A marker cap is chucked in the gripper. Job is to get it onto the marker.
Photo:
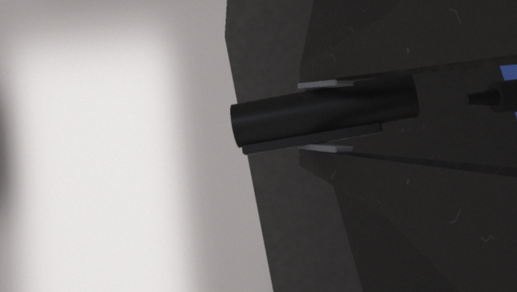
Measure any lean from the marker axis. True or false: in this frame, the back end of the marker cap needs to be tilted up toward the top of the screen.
True
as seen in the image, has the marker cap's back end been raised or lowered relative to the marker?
it's been lowered.
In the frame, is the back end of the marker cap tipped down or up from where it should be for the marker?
down
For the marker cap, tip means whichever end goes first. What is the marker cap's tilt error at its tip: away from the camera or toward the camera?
The tip is off by 17.3° toward the camera.
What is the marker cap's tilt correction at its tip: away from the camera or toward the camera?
The tip needs 17.3° away from the camera.
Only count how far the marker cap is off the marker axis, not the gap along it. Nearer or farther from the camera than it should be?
farther
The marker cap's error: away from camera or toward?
Away from the camera.
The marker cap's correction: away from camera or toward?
Toward the camera.
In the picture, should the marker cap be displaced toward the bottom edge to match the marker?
Yes
